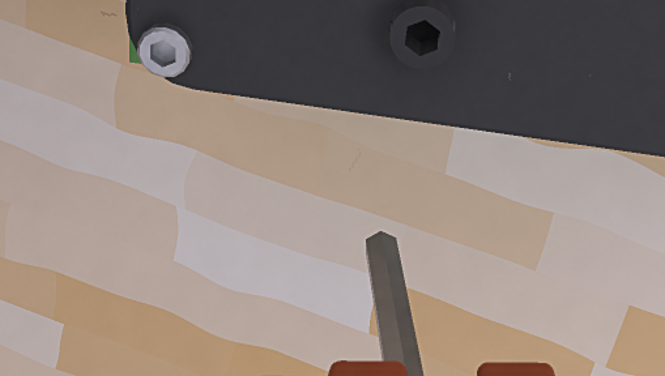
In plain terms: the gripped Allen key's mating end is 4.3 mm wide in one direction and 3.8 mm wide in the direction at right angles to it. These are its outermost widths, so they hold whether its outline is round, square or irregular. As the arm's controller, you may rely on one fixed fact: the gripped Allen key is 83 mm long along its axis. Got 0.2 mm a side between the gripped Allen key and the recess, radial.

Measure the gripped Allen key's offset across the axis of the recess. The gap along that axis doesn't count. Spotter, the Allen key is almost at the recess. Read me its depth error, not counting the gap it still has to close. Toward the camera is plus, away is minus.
-22.4 mm

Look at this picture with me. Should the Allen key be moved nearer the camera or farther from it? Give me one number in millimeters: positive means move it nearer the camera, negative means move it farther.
+22.4 mm

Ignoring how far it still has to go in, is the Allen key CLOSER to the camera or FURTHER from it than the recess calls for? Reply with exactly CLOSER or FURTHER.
FURTHER

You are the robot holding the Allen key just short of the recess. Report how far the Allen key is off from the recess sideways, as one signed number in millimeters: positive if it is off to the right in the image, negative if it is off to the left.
-2.6 mm

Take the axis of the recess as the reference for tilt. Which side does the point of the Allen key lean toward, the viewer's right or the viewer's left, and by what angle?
The viewer's left, 8°

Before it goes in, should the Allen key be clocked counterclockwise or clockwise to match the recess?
clockwise
